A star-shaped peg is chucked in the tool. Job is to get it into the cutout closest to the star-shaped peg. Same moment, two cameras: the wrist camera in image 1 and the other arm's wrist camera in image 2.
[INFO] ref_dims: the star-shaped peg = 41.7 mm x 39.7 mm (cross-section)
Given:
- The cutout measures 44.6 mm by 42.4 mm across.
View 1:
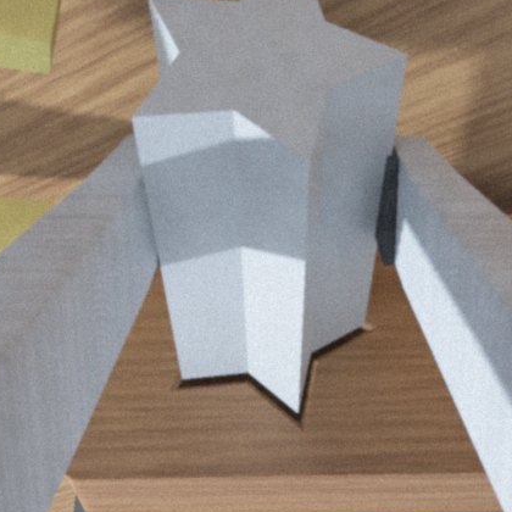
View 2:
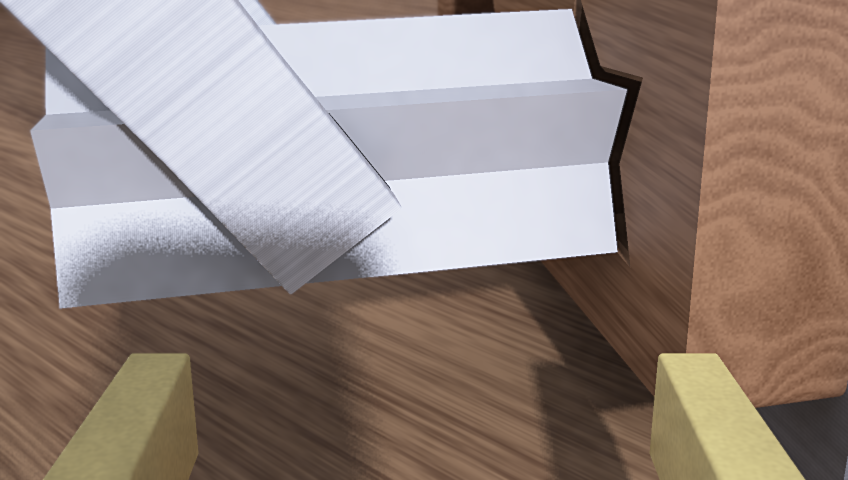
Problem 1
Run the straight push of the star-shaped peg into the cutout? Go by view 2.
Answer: Yes. It's lined up and straight, so guide it straight in.

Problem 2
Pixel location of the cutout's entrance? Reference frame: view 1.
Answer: (266, 328)

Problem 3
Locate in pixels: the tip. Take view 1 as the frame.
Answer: (266, 324)

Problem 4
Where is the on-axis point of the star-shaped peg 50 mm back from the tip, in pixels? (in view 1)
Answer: (263, 188)

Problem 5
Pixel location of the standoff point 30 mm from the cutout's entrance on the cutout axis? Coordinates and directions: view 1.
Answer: (264, 254)

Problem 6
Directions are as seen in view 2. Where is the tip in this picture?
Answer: (580, 141)

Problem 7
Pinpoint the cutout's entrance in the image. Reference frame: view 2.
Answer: (587, 139)

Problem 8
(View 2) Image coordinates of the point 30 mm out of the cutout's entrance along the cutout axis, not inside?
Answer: (411, 153)

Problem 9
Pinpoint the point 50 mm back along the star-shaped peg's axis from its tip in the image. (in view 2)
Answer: (280, 165)

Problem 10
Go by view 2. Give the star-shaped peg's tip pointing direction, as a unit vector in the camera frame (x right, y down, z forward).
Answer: [0.98, -0.09, 0.19]

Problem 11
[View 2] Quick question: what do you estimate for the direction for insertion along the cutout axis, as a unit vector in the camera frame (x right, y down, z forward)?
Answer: [0.98, -0.09, 0.19]

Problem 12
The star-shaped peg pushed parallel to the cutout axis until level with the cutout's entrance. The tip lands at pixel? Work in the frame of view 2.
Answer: (587, 141)

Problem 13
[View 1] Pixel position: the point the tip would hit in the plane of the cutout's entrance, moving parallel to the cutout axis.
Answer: (266, 327)
